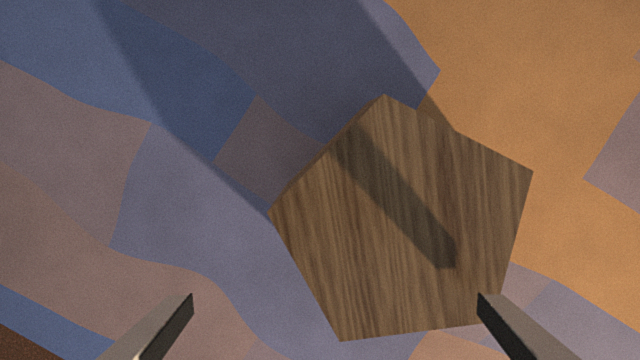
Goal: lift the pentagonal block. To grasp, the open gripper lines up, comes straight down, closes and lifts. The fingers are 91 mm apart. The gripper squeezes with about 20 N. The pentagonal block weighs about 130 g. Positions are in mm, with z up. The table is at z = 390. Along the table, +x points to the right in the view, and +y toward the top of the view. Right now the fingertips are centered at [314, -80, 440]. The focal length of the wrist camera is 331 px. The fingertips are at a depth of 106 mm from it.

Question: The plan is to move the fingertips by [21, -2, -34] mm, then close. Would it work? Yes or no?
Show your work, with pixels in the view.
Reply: Open fingertips: [274, 265] and [491, 264]
Their height above the table: 16 mm
Way in: clear.
The fingers overlap it by 27 mm from their tips.
Width at the pads: 62 mm
Once gripped, the pads press on it about 20° from head-on.
Weight: about 130 g
Center of mass: [390, 214], 24 mm horizontally from the middle of where it's gripped
The pads can hold that.
Answer: Yes

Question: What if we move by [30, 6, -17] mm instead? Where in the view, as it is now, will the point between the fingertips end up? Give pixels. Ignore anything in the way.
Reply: [414, 262]

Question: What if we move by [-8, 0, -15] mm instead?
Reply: [310, 280]

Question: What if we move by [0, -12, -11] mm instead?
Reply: [332, 317]

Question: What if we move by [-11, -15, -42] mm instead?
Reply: [307, 283]
